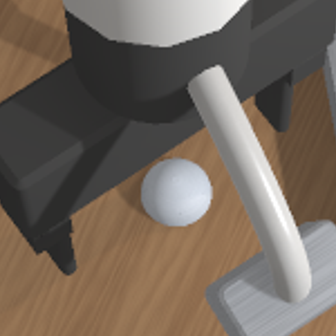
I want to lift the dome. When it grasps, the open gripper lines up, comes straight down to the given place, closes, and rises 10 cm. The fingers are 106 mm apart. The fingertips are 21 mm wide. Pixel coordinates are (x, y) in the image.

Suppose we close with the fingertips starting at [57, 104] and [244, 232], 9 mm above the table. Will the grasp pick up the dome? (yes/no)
no
